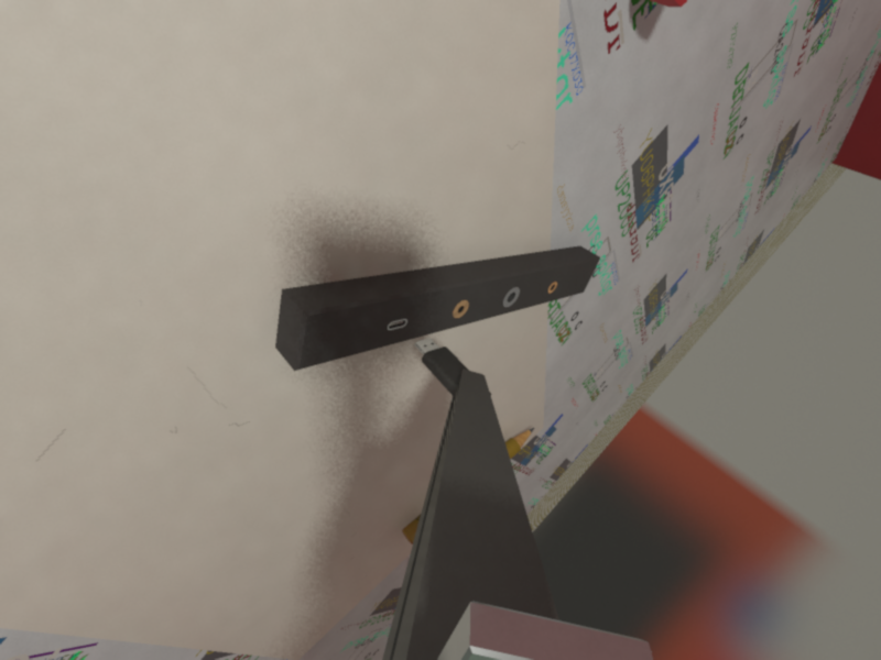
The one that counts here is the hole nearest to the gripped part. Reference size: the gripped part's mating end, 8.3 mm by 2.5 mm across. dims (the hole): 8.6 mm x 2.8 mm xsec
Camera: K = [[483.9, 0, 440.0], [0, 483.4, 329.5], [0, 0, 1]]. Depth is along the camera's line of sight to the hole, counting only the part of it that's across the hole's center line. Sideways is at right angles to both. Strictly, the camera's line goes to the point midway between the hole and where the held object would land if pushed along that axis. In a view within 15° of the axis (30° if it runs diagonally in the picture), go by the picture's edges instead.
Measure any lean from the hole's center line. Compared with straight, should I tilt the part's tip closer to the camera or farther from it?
Farther from the camera.
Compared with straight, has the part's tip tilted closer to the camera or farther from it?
Closer to the camera.
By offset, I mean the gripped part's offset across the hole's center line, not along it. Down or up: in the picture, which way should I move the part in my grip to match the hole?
down
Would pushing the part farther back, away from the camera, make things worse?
Yes
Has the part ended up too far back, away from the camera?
Yes
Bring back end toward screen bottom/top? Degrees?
Toward screen top, 4°
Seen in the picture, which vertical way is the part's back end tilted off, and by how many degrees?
Down, 4°
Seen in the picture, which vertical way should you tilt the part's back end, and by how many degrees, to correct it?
Up, 4°
